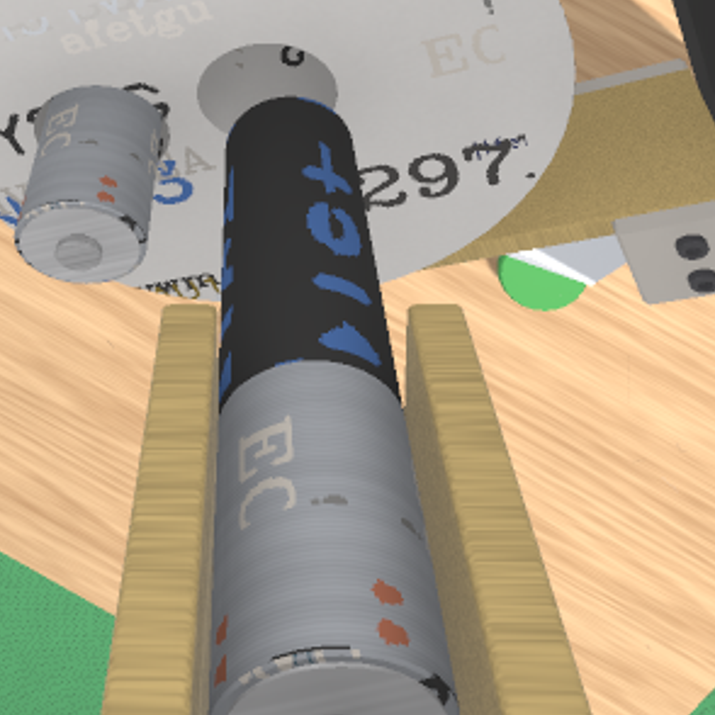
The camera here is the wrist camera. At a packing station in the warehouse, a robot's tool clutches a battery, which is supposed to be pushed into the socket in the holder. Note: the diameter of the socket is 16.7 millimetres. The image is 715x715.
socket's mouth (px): (267, 95)
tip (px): (289, 148)
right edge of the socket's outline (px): (337, 93)
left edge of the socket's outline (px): (197, 96)
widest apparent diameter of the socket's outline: 140 px
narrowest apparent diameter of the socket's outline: 99 px
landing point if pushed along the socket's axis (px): (287, 102)

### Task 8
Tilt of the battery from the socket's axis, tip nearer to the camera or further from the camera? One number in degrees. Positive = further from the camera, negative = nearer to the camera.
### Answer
12

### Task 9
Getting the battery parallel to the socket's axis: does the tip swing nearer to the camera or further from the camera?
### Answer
nearer

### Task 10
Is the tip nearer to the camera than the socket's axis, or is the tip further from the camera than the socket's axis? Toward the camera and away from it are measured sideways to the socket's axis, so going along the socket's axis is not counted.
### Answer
further

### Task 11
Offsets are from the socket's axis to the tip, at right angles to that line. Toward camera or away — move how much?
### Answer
1.2 mm toward the camera.

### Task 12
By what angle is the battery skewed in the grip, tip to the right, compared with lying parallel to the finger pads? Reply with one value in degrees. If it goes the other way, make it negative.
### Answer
-1

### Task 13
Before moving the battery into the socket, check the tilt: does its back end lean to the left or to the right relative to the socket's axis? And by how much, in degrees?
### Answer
1° right

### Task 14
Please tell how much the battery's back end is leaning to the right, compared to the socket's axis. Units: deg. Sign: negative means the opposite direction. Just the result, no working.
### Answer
1
